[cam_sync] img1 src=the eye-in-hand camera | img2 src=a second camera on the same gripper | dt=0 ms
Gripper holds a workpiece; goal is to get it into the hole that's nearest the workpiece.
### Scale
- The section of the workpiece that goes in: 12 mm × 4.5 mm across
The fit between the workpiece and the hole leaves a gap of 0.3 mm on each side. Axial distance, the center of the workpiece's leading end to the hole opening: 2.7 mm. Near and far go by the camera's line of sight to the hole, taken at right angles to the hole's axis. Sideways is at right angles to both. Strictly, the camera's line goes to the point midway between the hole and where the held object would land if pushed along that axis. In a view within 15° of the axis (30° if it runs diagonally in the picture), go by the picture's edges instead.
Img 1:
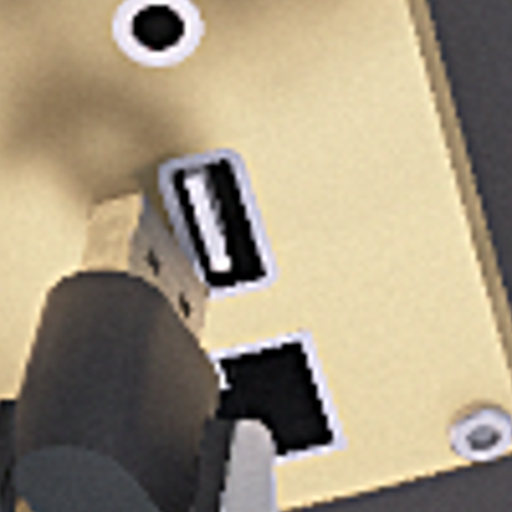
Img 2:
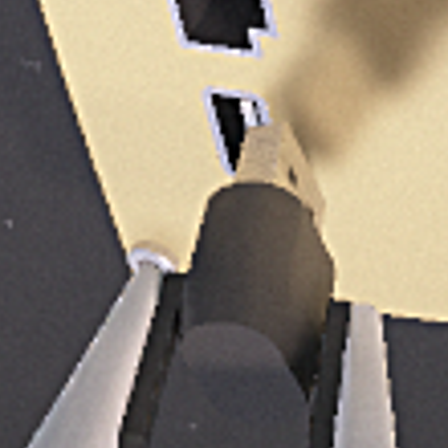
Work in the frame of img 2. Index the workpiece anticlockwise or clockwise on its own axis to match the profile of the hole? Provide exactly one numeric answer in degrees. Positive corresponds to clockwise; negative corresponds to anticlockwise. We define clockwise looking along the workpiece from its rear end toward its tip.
12.1
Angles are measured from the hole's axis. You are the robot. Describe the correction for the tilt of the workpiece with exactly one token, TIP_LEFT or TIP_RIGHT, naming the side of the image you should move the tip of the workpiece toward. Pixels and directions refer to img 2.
TIP_RIGHT
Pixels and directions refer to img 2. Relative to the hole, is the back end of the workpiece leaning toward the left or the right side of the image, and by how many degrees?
Toward the right side, 7.8 degrees
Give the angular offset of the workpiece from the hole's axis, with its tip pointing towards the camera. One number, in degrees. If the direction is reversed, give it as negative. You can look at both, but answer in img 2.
-11.8
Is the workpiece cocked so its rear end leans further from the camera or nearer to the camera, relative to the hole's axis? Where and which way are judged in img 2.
Nearer
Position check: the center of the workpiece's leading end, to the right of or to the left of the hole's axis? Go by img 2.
Right
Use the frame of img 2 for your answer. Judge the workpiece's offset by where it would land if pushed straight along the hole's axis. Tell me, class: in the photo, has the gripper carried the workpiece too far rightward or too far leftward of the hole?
It has carried it too far rightward.
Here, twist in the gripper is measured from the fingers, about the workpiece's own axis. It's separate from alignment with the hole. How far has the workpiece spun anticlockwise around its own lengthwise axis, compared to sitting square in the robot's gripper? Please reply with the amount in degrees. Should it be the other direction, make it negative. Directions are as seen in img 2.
25.3
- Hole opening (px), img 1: [218, 225]
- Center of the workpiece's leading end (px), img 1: [152, 248]
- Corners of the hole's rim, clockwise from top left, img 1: [168, 171], [229, 157], [267, 277], [208, 291]
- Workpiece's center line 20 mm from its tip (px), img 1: [119, 407]
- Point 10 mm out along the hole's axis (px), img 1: [229, 283]
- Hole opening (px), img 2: [243, 136]
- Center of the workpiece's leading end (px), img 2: [287, 165]
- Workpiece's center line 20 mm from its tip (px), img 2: [260, 291]
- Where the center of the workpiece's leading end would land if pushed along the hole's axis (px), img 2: [295, 148]
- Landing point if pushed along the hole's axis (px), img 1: [151, 233]
